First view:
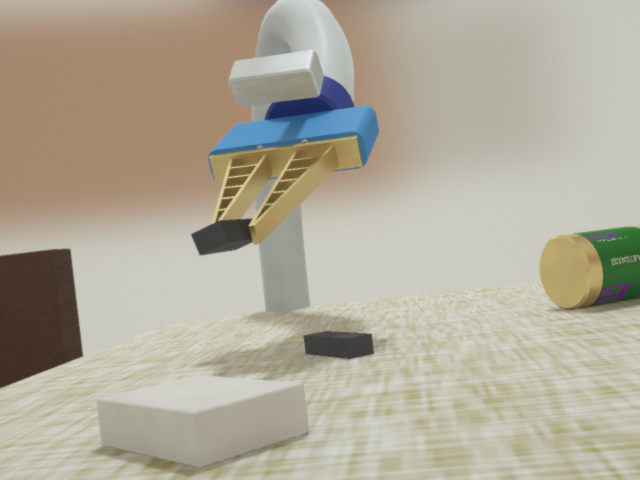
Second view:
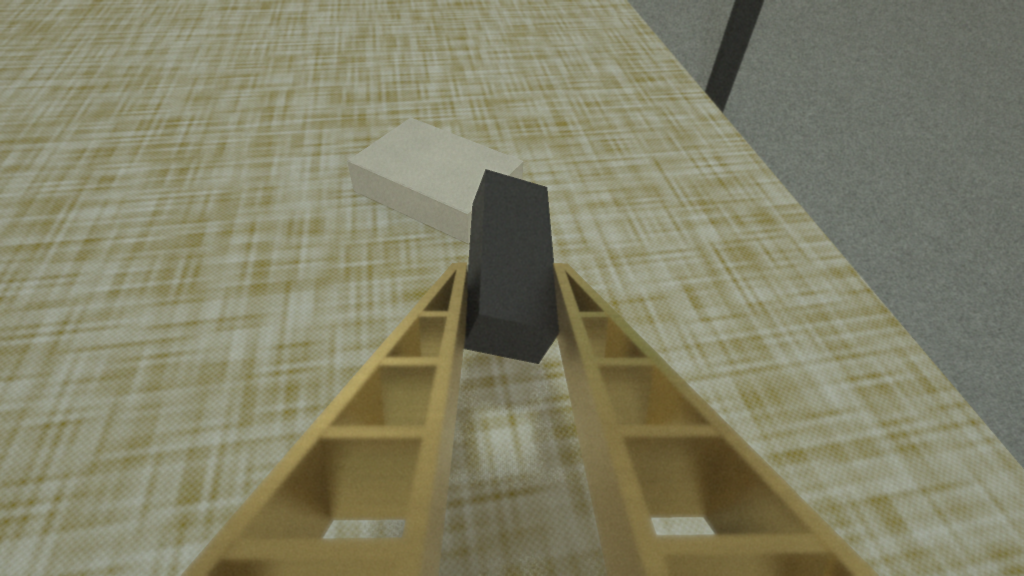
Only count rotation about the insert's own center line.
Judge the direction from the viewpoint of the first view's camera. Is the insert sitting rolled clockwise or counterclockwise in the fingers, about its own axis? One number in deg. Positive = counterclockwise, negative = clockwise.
18
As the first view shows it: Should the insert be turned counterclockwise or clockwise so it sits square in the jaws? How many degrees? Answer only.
18 degrees clockwise
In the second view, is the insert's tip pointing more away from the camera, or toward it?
Away
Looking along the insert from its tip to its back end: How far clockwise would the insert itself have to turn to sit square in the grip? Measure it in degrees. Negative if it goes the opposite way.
18
